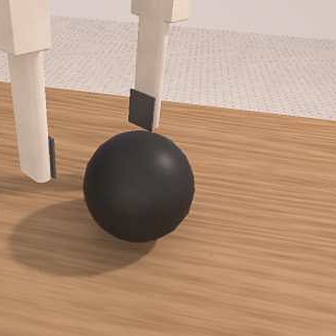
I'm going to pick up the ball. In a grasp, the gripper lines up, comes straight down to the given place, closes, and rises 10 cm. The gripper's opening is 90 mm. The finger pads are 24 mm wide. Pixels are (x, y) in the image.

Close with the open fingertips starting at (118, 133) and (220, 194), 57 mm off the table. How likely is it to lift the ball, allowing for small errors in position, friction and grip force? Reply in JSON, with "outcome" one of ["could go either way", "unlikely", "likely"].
{"outcome": "could go either way"}
